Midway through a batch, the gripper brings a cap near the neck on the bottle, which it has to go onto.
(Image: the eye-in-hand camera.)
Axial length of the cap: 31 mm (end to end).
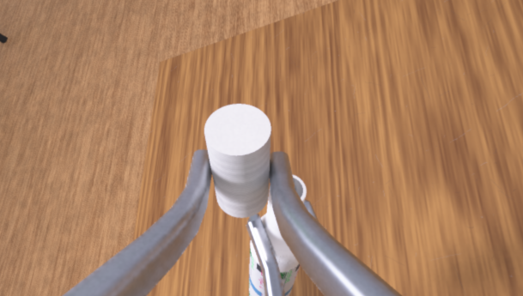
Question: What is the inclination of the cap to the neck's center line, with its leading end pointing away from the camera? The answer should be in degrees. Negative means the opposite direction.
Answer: -1

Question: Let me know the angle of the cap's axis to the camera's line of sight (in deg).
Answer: 29

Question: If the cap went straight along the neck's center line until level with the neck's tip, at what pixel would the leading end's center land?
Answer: x=242, y=194

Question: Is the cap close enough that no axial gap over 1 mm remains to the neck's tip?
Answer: Yes

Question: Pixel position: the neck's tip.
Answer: x=288, y=189

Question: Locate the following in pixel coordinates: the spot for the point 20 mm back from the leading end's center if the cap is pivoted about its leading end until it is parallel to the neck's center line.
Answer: x=242, y=157

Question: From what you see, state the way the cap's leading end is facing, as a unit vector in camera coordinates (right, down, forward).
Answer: [0.06, 0.63, 0.77]

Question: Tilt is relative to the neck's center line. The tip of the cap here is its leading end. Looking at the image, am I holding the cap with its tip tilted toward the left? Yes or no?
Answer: No

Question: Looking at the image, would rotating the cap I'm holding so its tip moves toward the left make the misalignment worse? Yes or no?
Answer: No

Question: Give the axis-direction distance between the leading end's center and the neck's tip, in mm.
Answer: 0.4

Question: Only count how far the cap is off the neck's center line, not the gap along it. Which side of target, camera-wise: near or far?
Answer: Near.

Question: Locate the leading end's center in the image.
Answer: x=242, y=194
